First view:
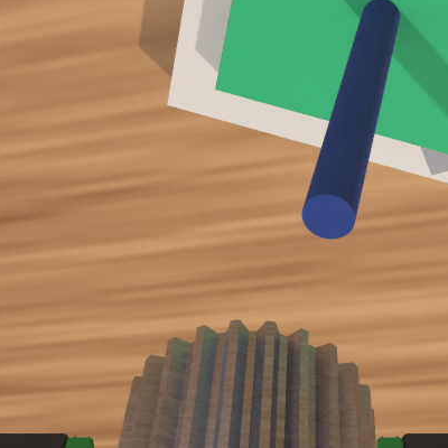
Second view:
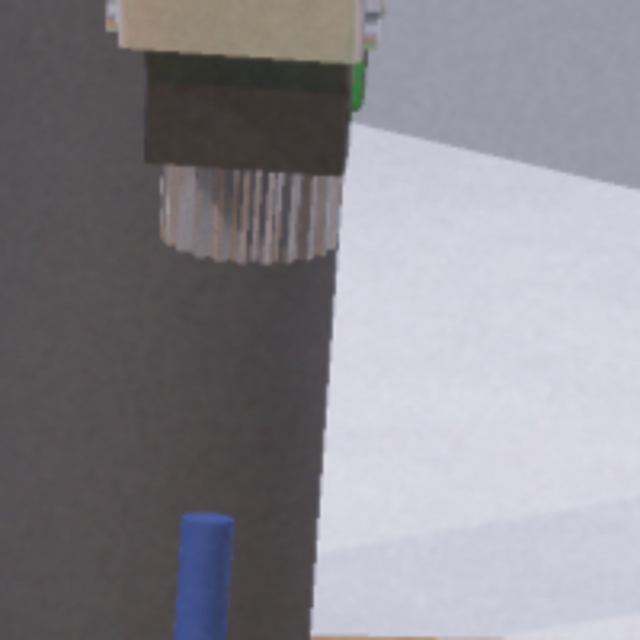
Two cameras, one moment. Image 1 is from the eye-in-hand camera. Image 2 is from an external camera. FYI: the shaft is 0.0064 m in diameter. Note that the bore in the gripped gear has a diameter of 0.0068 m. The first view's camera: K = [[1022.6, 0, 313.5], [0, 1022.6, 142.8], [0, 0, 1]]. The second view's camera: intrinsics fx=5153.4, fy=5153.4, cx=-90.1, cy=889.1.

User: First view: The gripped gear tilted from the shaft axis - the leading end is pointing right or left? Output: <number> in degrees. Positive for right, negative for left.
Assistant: -9
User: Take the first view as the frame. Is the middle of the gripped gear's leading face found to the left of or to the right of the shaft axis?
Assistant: left
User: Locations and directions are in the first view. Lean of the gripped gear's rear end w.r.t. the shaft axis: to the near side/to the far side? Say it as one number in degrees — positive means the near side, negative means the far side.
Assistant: 2
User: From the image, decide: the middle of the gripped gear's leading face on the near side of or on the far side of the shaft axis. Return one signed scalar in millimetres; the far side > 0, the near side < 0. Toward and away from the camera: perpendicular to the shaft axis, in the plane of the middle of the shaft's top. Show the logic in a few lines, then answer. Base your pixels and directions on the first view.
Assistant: The first view: leading end at (250, 414), shaft at (328, 217)
The second view: leading end at (248, 237), shaft at (207, 518)
Let g be the gap along the axis, d the offset away from the first view's camera, and s the offset to the right in the first view
s ≈ -2.3 mm
In the first view it looks 18.7 mm out along the axis: 0.59 g + 0.81 d + 0.01 s = 18.7
In the second view it looks 34.5 mm out along the axis: 0.98 g + 0.05 d - 0.18 s = 34.5
Solving: g = 34.9 mm, d = -2.3 mm
Final answer: -2.3
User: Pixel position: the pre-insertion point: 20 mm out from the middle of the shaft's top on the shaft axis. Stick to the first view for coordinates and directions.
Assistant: (299, 328)
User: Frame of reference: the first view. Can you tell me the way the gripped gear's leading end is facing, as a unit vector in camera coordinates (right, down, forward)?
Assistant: [0.00, -0.51, 0.86]
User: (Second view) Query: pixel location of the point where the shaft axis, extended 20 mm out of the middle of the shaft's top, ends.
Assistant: (218, 357)
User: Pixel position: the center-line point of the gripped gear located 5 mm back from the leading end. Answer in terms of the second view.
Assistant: (250, 197)
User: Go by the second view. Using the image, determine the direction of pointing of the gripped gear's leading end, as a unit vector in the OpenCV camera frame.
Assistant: [-0.03, 0.91, 0.41]
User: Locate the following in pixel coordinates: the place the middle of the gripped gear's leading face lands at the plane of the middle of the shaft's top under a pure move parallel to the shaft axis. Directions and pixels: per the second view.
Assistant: (230, 517)
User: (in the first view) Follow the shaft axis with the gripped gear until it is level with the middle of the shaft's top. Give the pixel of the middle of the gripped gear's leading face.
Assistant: (314, 197)
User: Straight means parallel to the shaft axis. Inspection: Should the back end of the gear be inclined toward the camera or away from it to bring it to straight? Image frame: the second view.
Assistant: The back end should be inclined 9° away from the camera.
